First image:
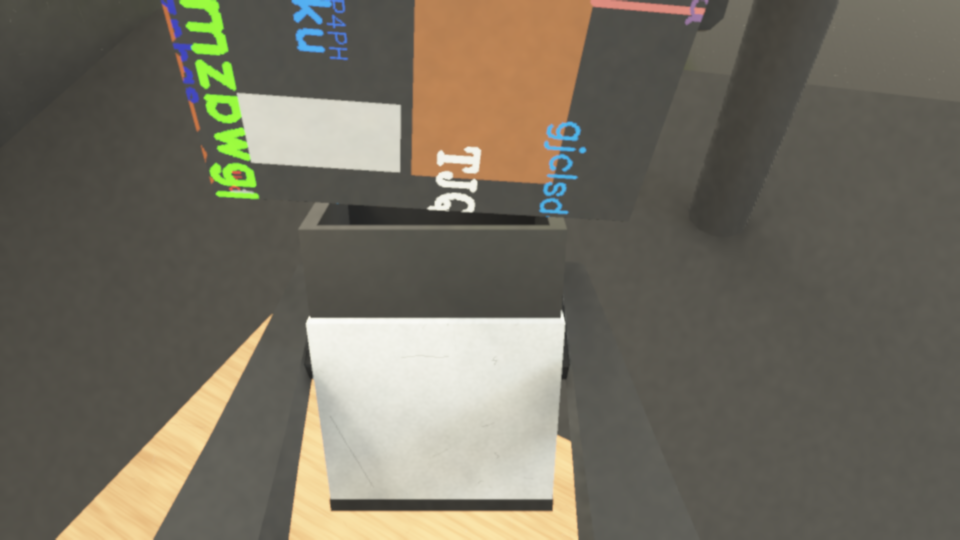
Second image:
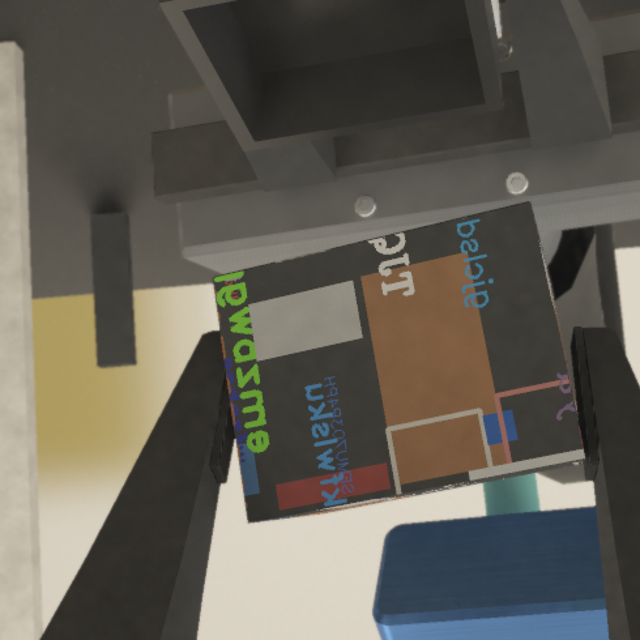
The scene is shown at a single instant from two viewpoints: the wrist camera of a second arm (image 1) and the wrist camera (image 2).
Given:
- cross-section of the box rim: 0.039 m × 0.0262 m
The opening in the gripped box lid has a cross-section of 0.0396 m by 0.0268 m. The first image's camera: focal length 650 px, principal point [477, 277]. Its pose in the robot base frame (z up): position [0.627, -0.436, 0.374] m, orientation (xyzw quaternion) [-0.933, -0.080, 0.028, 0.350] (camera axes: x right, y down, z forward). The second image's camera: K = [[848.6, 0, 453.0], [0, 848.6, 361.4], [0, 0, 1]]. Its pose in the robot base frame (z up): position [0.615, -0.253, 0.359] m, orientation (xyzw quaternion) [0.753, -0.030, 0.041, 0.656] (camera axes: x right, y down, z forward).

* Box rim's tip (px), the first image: [437, 198]
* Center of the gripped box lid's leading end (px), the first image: [431, 126]
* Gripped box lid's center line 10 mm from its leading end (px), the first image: [435, 48]
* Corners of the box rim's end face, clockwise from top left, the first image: [333, 173], [549, 173], [567, 229], [298, 229]
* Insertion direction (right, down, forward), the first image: [0.00, 0.89, 0.45]
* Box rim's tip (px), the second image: [344, 60]
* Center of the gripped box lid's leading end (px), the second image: [394, 267]
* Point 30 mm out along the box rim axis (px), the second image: [335, 241]
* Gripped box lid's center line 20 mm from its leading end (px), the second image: [419, 401]
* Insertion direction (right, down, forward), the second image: [-0.03, -0.87, 0.49]
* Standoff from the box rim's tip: 17.5 mm
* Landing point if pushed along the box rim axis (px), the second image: [394, 175]
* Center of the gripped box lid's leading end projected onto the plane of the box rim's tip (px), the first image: [436, 258]

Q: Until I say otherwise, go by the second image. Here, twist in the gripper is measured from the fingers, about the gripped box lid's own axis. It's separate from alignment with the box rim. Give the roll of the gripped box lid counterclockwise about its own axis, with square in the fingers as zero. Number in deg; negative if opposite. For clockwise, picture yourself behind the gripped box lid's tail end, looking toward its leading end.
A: 9.7

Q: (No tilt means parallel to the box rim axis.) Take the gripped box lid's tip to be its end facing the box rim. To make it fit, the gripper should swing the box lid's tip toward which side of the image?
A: Right

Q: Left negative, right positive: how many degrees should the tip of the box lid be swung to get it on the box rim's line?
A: 10.8°

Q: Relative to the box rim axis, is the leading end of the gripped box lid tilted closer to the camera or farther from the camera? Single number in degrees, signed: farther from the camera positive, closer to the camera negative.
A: -18.9

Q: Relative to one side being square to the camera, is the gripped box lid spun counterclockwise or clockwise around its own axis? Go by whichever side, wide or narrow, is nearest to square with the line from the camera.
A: Counterclockwise

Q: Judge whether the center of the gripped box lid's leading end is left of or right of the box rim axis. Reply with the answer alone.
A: Right

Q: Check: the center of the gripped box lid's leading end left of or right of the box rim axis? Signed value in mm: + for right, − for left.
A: 7.6

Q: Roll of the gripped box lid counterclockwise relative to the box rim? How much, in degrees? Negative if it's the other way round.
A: 1.5

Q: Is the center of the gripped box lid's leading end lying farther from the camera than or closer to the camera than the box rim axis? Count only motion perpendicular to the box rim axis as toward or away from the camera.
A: Farther

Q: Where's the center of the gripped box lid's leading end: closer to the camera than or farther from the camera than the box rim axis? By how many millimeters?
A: 21.9 mm farther
